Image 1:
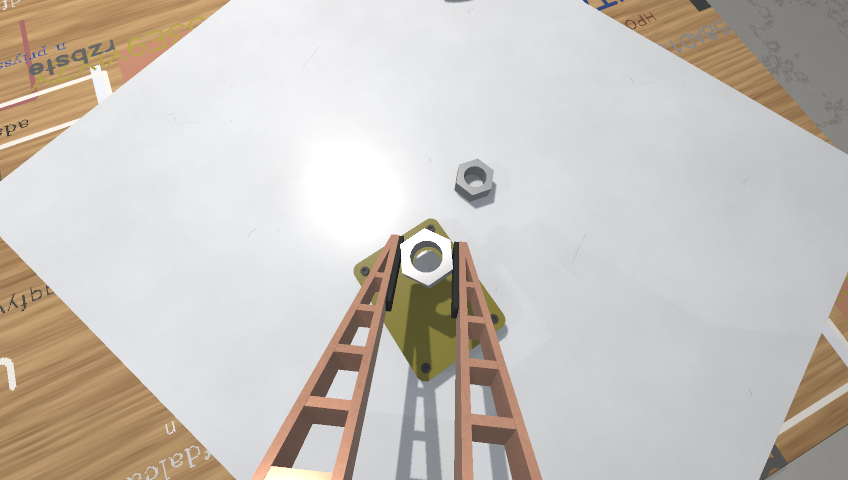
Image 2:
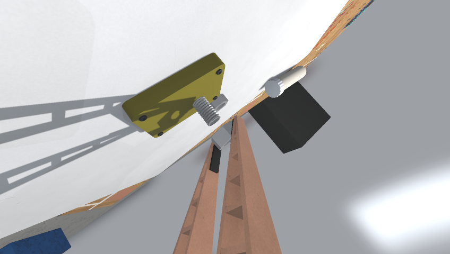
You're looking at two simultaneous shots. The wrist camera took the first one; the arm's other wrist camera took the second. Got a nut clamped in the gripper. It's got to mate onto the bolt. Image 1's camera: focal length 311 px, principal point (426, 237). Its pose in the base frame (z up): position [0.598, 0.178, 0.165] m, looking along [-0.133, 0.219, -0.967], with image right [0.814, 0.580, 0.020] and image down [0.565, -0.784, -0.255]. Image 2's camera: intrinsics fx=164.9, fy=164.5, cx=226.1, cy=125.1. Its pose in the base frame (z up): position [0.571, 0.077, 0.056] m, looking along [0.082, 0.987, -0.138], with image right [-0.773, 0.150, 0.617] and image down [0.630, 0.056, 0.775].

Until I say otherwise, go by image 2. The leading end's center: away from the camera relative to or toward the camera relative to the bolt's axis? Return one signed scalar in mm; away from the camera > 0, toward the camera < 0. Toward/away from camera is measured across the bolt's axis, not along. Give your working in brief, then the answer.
Leading end at (221, 130), bolt at (214, 121)
Gap along the axis ≈ 8.3 mm
Pushed straight on, it lands at (214, 122)
Its miss has a component of 0.1 px toward the camera
Scale that way ≈ 0.26 px/mm
Offset = 0.1 / 0.26 = 0.4 mm
=> -0.4

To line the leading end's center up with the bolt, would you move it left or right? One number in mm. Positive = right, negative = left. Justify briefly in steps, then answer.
Leading end at (221, 130), bolt at (214, 121)
Gap along the axis ≈ 8.3 mm
Pushed straight on, it lands at (214, 122)
Its miss has a component of 0.6 px left
Scale that way ≈ 1.33 px/mm
Offset = 0.6 / 1.33 = 0.5 mm
=> 0.5

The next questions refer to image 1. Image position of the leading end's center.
(428, 261)

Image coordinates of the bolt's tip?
(427, 263)

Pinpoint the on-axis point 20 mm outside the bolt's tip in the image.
(429, 253)

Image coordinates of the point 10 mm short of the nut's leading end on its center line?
(426, 256)

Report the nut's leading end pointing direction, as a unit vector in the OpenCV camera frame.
[0.07, 0.26, 0.96]

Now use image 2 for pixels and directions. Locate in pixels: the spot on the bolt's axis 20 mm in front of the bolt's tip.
(231, 142)

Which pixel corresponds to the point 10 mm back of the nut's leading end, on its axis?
(230, 140)

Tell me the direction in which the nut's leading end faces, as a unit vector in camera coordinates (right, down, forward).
[-0.67, -0.72, 0.19]

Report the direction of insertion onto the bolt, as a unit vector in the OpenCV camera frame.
[-0.62, -0.77, 0.14]

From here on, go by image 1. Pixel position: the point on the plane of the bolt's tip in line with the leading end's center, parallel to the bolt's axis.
(427, 264)
